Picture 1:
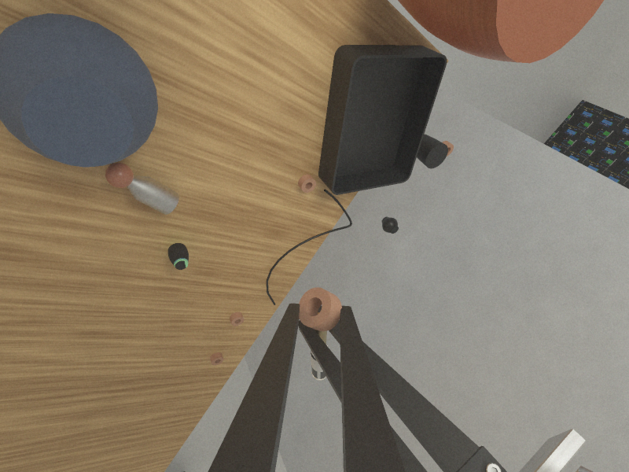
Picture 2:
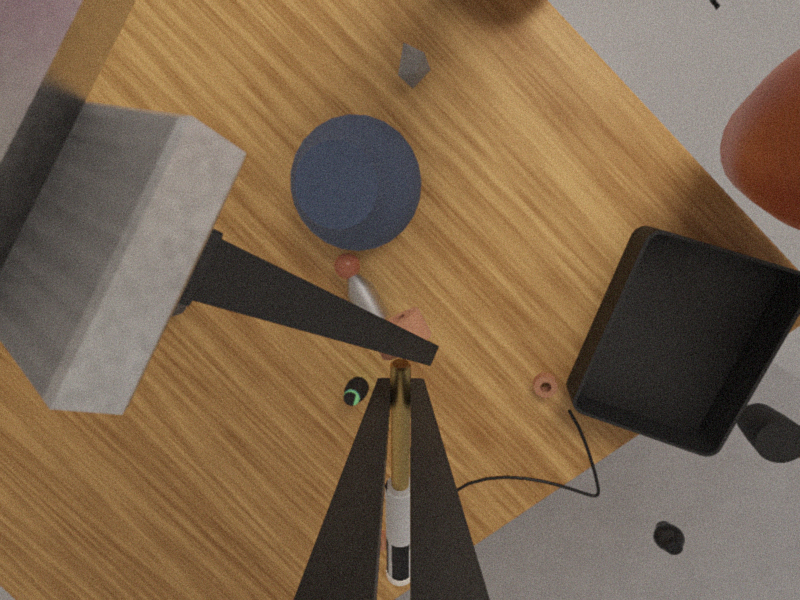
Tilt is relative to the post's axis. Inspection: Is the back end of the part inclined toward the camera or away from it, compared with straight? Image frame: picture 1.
The back end is inclined 5.7° toward the camera.
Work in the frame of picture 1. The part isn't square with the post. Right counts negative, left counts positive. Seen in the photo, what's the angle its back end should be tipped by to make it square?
-33.1°
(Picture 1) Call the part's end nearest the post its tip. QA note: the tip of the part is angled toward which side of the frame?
Right
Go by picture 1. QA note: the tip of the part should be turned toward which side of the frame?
Left
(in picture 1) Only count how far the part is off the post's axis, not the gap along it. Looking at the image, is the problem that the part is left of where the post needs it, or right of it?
It's right of it.
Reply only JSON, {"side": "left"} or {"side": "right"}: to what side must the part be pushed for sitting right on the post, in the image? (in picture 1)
{"side": "left"}
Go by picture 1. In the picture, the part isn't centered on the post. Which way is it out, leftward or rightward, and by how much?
Rightward, 2.4 mm
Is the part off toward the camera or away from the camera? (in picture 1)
away from the camera
